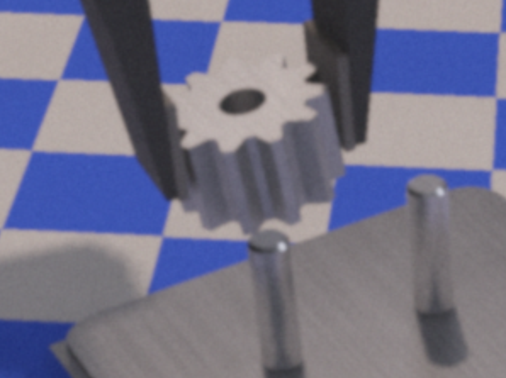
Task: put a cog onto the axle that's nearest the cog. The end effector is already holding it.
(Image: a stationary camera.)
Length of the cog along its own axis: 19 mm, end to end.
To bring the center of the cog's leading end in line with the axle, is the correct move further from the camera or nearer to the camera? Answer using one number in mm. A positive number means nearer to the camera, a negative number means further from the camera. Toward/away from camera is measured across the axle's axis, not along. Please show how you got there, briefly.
Leading end at (262, 184), axle at (267, 238)
Gap along the axis ≈ 12.8 mm
Pushed straight on, it lands at (269, 240)
Its miss has a component of 2.5 px nearer to the camera
Scale that way ≈ 2.82 px/mm
Offset = 2.5 / 2.82 = 0.9 mm
Answer: -0.9
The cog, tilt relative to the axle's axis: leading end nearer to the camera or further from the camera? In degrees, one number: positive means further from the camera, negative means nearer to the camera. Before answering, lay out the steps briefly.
If it were straight, the cog would be seen about 58° from end-on
It's seen about 57° from end-on
Its back end leans 58 - 57 = 1° nearer to the camera, so its leading end points further from the camera
Answer: 1
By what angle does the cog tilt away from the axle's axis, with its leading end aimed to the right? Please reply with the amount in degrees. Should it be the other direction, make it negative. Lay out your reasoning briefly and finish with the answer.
Leading end at (262, 184)
10 mm back along its center line: (252, 141)
If it were straight, that would be at (257, 139)
The difference has a component of 5.5 px to the left
At about 5.32 px/mm, that's 5.5 / 5.32 = 1.0 mm
Its back end leans asin(1.0 / 10) = 6° that way, so its leading end points to the right
Answer: 6
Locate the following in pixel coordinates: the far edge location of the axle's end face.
(266, 229)
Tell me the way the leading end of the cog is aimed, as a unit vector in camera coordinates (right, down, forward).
[0.17, 0.72, 0.68]
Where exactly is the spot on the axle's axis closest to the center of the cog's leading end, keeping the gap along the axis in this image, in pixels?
(261, 182)
